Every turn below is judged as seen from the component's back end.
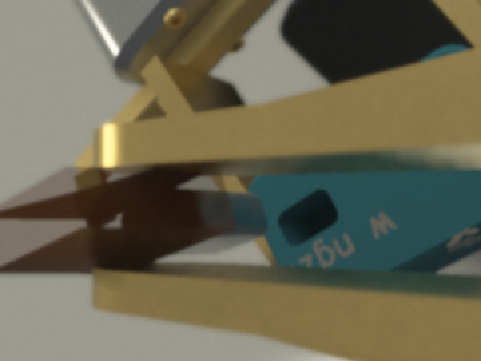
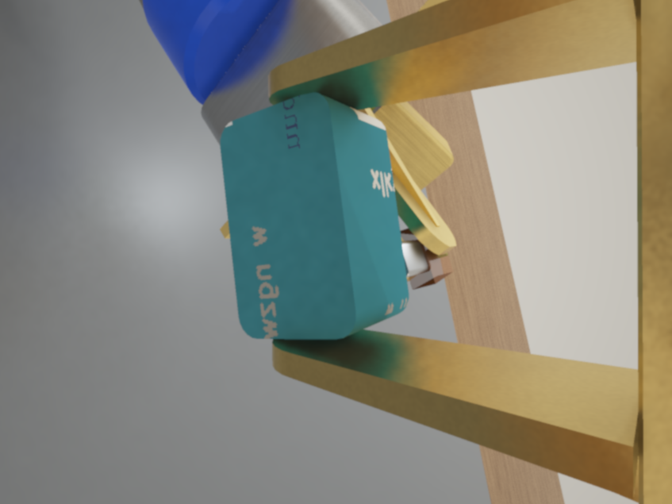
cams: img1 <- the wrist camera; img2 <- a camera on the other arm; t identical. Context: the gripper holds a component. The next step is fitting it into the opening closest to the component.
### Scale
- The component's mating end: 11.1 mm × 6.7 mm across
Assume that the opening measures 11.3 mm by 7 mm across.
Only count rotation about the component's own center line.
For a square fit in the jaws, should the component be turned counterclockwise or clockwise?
clockwise
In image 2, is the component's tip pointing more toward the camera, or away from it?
toward
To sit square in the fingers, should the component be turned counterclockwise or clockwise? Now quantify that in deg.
clockwise, 20°
